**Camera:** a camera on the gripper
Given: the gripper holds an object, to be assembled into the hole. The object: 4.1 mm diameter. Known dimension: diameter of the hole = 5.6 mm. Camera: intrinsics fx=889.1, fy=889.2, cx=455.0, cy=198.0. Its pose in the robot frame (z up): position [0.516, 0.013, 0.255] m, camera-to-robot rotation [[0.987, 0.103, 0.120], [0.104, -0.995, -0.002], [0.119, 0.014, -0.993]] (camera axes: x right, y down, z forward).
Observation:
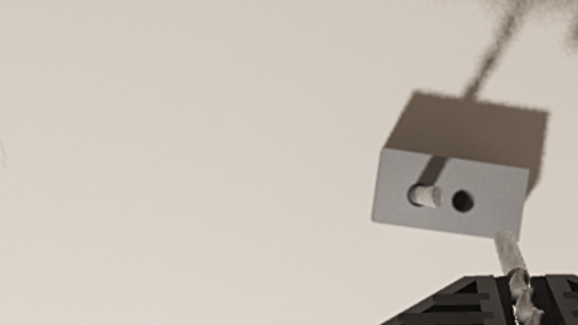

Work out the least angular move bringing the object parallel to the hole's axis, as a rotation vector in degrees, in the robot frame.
[-12, 4, 0]
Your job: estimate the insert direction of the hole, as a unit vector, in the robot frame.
[0.00, 0.00, -1.00]
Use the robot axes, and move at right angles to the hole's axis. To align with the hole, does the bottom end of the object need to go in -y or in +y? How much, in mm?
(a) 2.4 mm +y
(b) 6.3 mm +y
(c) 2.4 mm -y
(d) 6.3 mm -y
b
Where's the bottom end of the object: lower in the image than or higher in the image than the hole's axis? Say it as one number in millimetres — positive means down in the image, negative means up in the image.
6.5
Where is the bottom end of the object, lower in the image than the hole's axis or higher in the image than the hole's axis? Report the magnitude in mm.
lower, 6.5 mm
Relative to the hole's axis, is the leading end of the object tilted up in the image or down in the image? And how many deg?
up, 11 degrees
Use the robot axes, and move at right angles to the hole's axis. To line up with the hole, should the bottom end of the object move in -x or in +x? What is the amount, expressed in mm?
-x, 2.8 mm
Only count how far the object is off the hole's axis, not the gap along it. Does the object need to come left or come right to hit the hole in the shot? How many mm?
Left, 2.1 mm
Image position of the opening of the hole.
(463, 201)
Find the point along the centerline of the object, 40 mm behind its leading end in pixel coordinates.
(528, 310)
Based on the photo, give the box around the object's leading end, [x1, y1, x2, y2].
[495, 231, 513, 248]
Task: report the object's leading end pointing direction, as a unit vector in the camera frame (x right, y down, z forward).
[-0.03, -0.21, 0.98]
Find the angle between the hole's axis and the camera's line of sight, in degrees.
7 degrees
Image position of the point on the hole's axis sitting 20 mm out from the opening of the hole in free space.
(475, 202)
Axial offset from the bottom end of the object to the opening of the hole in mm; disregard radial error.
Unclear from nearly end-on: roughly 41 to 64 mm. A side view would settle it.
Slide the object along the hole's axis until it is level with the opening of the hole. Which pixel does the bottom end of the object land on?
(472, 228)
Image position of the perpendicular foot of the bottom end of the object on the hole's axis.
(493, 205)
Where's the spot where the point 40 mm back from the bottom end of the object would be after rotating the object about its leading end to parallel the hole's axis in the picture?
(553, 256)
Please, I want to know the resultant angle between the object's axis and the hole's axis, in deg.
12 degrees
